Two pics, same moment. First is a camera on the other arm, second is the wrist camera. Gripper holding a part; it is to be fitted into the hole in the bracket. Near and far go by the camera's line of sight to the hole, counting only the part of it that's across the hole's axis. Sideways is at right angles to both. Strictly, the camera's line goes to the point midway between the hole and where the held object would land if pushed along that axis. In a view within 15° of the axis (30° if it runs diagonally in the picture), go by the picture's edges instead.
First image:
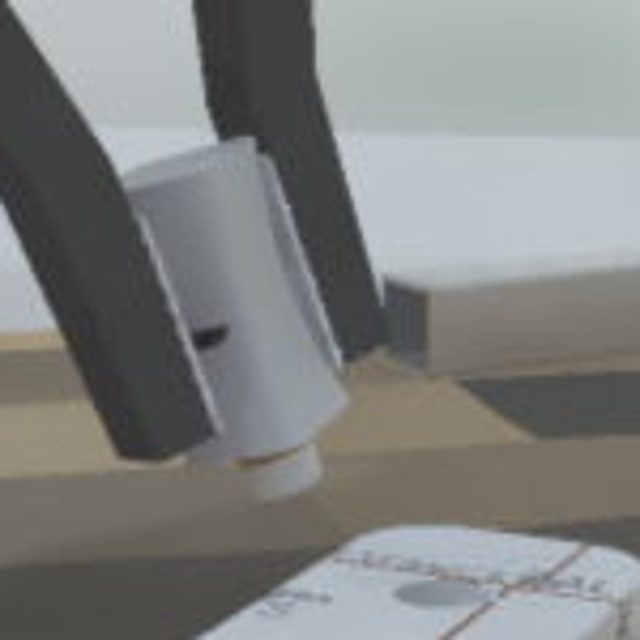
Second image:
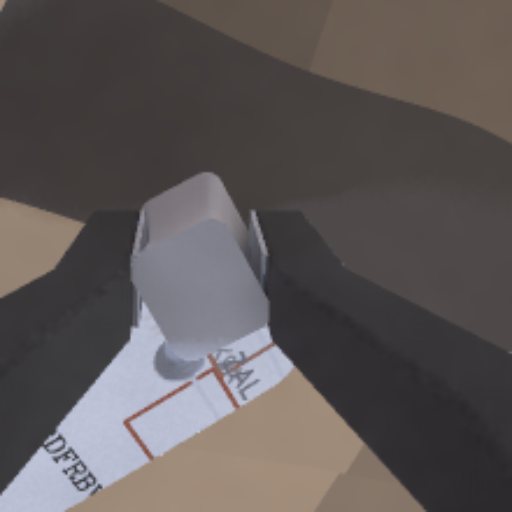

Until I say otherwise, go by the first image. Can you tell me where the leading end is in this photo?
(286, 484)
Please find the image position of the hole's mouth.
(441, 591)
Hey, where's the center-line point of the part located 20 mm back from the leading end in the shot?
(222, 309)
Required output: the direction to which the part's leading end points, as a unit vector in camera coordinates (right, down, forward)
[0.31, 0.91, 0.27]
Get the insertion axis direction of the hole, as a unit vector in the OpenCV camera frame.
[-0.01, 0.97, 0.22]
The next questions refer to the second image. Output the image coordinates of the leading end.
(197, 221)
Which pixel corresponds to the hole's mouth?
(180, 359)
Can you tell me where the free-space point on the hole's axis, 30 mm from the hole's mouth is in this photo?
(237, 460)
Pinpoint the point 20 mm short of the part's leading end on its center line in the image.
(199, 256)
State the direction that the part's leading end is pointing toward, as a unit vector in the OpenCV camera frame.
[0.00, -0.25, 0.97]
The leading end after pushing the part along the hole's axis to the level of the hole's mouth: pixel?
(189, 211)
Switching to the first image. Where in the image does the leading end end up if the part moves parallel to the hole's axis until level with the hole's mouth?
(286, 524)
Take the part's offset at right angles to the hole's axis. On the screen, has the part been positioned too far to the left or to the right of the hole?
It has been positioned too far to the left.
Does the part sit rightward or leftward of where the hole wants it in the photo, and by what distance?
Leftward, 15.6 mm
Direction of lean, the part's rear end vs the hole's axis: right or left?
Left
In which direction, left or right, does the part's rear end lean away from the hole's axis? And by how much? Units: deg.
19° left
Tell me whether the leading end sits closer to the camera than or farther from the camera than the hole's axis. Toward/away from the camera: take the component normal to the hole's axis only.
Farther
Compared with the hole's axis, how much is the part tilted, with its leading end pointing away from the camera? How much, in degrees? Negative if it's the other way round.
3
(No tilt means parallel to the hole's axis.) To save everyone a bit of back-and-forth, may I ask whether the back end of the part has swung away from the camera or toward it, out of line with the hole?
Toward
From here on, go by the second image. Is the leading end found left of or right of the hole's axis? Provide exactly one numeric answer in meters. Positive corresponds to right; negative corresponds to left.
0.0147
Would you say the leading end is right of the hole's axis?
Yes
